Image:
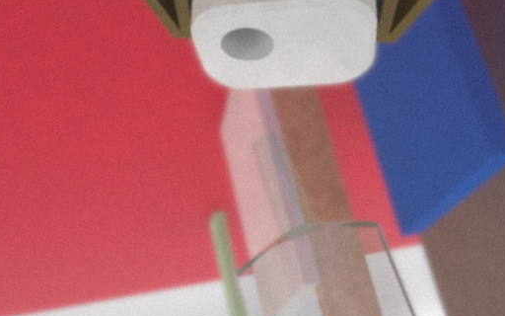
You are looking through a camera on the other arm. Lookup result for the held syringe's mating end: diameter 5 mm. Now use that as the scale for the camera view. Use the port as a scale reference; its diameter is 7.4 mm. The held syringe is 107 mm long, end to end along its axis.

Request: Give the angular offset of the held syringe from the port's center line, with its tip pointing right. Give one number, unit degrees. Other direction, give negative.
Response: -19
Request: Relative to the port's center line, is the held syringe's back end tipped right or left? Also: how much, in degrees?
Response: right, 19°
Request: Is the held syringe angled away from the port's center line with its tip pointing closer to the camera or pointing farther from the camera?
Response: closer
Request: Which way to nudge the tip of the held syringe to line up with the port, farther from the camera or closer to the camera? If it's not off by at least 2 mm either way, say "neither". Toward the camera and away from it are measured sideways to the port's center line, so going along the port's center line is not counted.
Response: neither
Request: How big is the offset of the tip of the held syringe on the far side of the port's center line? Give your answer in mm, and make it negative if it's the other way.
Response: -1.2
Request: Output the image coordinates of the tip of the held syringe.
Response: (266, 140)
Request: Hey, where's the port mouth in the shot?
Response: (247, 45)
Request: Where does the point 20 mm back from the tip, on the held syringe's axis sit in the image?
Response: (319, 286)
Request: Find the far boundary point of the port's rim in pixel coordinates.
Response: (247, 60)
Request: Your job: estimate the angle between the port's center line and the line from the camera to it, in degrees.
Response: 54°
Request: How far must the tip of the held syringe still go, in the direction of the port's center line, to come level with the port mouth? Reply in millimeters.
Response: 15.3 mm
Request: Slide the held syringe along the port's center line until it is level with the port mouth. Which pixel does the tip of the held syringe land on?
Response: (267, 40)
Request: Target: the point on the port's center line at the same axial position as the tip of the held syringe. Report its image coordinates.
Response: (244, 144)
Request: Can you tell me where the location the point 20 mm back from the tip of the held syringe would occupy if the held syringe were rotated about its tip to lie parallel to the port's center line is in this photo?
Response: (263, 293)
